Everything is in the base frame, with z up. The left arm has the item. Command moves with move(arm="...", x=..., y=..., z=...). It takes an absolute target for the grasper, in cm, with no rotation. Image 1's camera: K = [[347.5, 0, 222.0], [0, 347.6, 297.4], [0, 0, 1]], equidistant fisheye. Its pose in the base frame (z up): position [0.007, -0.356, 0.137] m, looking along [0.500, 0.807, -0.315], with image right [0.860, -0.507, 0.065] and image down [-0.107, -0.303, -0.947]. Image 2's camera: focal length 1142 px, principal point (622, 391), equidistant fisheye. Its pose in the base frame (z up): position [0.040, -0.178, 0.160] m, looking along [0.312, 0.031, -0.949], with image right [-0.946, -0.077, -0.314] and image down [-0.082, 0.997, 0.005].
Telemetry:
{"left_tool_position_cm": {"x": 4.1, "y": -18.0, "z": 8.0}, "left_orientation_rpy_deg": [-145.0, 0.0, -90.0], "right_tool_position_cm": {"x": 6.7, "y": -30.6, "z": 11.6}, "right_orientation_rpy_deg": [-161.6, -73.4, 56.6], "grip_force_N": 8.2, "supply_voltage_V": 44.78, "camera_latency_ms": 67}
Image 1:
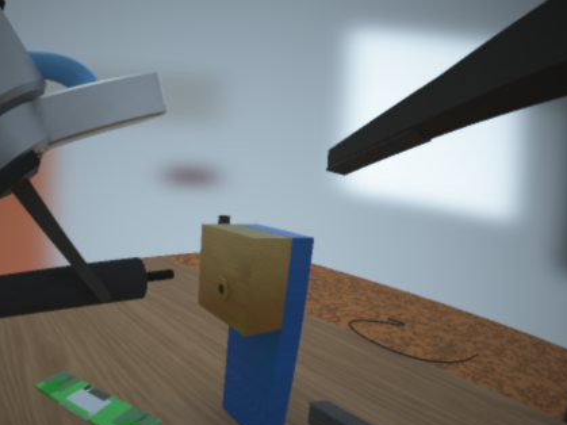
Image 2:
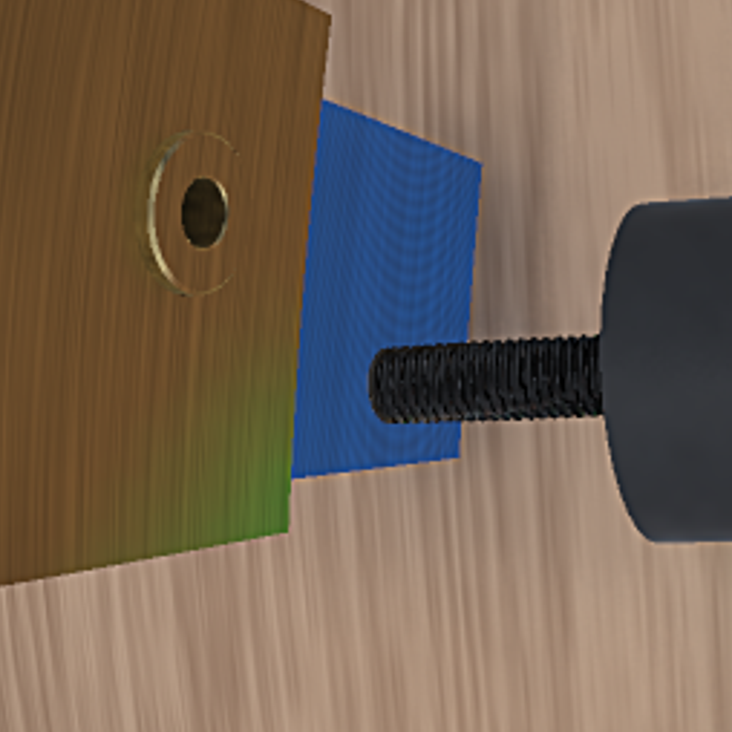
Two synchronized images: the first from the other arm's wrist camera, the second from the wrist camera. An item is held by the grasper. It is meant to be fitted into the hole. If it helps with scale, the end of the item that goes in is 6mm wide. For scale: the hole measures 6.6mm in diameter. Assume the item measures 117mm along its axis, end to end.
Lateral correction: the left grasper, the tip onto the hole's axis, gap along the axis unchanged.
move(arm="left", x=4.1, y=-19.4, z=7.2)
